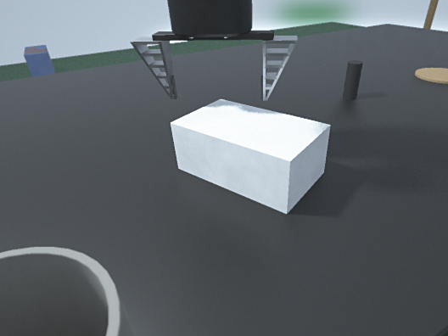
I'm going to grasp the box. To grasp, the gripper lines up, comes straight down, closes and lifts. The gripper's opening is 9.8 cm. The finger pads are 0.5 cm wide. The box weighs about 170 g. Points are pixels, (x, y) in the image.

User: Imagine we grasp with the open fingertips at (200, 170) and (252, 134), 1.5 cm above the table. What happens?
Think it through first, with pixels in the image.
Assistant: Way in: clear.
The fingers overlap it by 4.2 cm from their tips.
Width at the pads: 8.2 cm
Once gripped, the pads press on it head-on.
Weight: about 170 g
Center of mass: (249, 148), 3.0 cm horizontally from the middle of where it's gripped
The pads can hold that.
Answer: It's held firmly, and lifts cleanly.
